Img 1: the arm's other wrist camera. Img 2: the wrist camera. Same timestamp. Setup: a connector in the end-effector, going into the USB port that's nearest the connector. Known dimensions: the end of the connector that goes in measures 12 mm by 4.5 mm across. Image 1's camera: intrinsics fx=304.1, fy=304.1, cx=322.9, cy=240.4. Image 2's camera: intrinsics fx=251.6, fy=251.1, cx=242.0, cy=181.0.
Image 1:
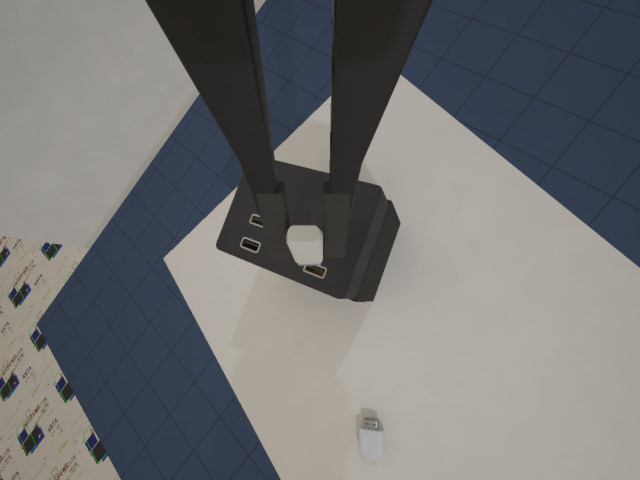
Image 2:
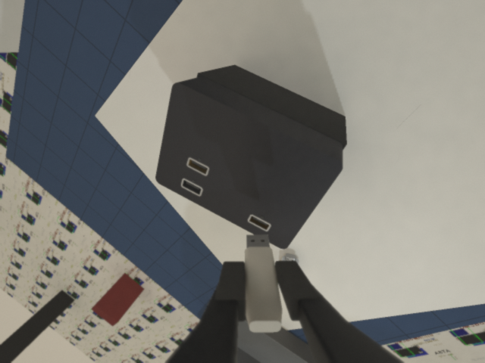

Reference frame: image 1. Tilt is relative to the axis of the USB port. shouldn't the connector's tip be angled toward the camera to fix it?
yes

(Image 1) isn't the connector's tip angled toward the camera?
no

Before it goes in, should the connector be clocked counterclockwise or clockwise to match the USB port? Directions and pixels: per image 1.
clockwise

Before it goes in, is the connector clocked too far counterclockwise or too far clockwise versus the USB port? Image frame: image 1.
counterclockwise

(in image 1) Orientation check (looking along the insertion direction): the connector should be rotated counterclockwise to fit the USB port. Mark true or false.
False

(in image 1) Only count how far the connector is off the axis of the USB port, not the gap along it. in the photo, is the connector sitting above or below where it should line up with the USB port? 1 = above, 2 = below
1

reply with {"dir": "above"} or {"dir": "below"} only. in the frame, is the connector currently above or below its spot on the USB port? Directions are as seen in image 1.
{"dir": "above"}

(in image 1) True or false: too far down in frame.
False

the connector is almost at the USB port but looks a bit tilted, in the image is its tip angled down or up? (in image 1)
its tip is angled down.

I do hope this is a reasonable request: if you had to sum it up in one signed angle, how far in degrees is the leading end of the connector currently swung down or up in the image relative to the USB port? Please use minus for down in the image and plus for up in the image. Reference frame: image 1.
-10°

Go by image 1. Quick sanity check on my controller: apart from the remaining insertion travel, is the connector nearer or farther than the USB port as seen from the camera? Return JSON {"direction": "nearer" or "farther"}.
{"direction": "nearer"}

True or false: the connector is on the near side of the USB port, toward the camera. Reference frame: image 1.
True

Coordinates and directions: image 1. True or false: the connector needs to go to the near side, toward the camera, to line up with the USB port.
False
